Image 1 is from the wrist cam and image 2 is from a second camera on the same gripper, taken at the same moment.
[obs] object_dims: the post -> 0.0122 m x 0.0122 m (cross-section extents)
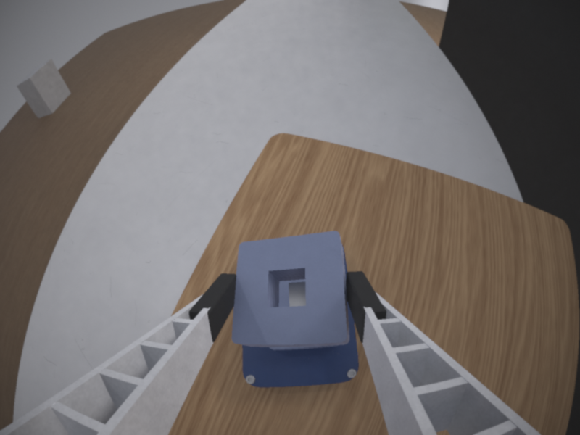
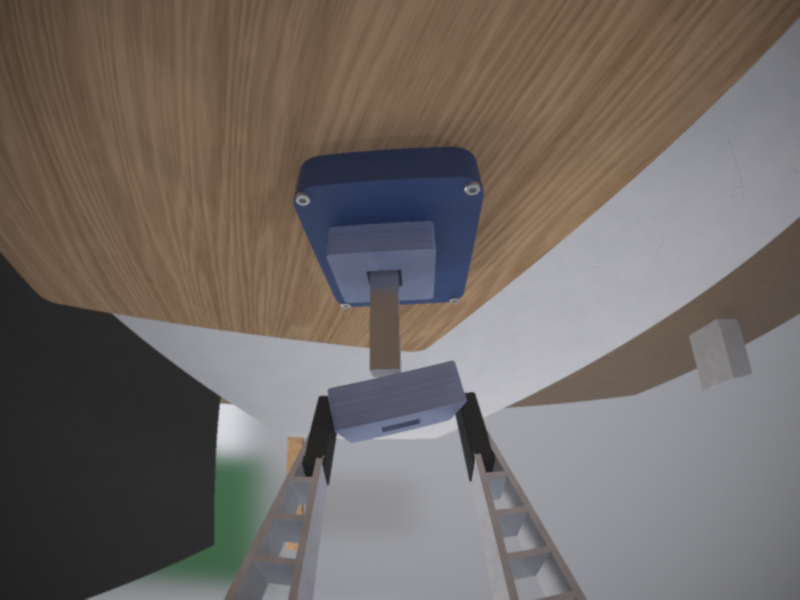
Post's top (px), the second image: [386, 373]
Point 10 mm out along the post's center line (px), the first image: [301, 287]
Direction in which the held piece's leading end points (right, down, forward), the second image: [-0.23, -0.86, 0.44]
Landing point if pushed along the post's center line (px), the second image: [392, 371]
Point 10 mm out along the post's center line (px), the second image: [386, 397]
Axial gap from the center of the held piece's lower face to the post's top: 7.8 mm
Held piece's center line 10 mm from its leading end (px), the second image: [398, 413]
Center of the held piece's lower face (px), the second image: [392, 389]
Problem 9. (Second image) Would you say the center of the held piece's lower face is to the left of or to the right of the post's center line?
Right
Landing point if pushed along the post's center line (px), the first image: [296, 300]
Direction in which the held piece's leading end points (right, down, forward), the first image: [0.27, 0.50, 0.82]
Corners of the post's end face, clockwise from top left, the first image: [288, 282], [313, 280], [315, 305], [289, 306]
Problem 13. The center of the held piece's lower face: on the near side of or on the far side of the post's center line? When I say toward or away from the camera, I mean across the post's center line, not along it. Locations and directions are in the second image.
Near side
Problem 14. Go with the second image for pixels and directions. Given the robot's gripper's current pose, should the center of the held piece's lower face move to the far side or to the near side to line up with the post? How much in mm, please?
Far side, 3.3 mm
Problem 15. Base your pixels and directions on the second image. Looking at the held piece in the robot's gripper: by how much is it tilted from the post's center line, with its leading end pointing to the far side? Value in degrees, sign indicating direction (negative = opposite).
1
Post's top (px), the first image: [301, 293]
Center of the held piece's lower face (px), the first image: [295, 296]
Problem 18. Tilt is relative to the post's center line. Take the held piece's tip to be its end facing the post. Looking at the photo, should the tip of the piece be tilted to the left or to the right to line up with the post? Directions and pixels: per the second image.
To the right.
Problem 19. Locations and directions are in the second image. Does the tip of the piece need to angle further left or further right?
Further right
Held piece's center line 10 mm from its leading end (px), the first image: [289, 290]
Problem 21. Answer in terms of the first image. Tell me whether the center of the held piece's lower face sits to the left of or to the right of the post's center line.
Left
